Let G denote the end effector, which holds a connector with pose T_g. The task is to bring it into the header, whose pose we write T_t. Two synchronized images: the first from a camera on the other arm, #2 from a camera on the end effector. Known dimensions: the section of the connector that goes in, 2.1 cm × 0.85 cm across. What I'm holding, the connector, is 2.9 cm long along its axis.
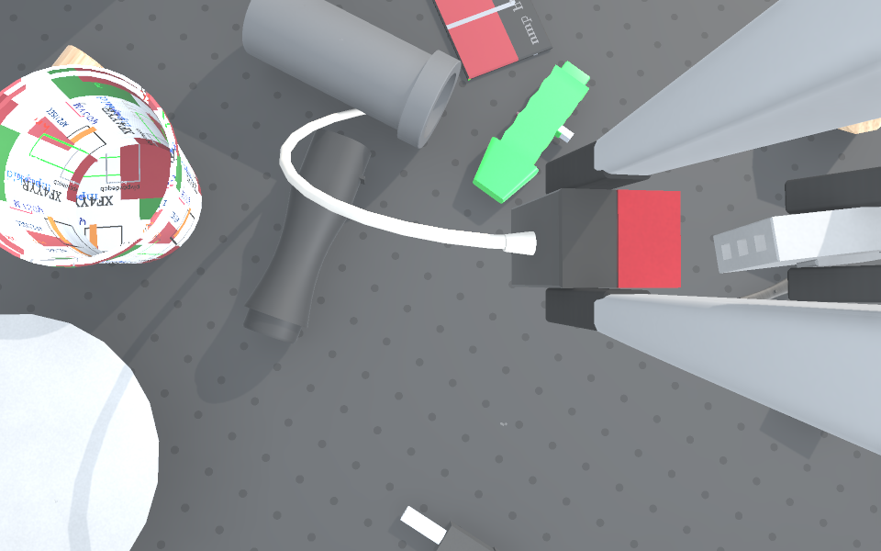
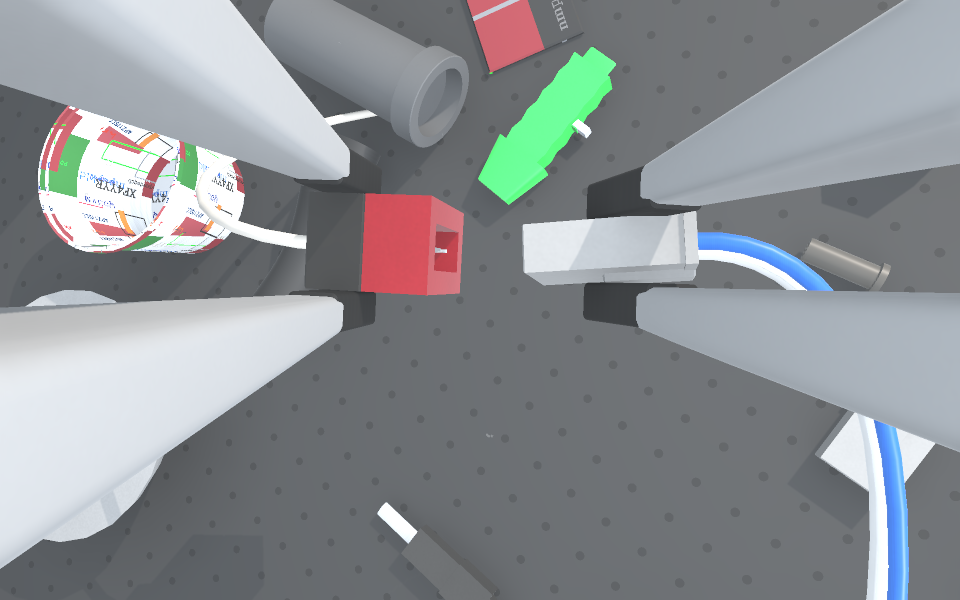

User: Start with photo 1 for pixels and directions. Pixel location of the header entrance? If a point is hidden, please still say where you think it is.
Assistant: [640, 244]

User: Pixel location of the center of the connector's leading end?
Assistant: [742, 247]

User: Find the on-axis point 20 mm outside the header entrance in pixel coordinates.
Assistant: [724, 245]

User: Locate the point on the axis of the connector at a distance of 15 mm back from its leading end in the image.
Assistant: [810, 239]

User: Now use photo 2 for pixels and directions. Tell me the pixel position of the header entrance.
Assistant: [447, 250]

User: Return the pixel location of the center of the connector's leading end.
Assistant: [532, 257]

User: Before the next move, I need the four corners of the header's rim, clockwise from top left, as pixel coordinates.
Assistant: [436, 223], [458, 232], [456, 272], [433, 270]

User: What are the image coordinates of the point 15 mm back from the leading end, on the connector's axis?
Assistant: [613, 252]

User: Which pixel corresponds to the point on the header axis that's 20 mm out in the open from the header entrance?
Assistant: [545, 254]

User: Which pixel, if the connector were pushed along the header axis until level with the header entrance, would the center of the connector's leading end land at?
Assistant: [438, 252]

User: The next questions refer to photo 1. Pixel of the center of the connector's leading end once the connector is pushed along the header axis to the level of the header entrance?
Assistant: [660, 246]

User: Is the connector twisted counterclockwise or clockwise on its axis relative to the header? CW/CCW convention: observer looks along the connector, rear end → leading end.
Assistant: Clockwise

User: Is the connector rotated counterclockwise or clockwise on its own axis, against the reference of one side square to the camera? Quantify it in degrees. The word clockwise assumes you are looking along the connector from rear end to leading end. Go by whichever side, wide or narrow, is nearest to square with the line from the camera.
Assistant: 5° clockwise

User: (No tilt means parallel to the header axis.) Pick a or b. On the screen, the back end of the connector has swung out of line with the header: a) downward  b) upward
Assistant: b

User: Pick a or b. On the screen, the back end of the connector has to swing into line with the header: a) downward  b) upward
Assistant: a

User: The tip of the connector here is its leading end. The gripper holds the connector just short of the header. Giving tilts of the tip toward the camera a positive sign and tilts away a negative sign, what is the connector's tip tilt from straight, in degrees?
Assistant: -4°

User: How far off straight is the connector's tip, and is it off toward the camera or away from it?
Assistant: 4°, away from the camera

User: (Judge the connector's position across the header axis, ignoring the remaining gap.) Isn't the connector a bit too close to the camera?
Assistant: Yes

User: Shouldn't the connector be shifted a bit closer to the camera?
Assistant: No

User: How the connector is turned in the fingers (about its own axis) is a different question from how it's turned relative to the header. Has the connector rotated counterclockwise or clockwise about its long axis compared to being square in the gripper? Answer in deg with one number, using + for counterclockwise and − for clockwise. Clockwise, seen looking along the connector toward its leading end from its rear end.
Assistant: -5
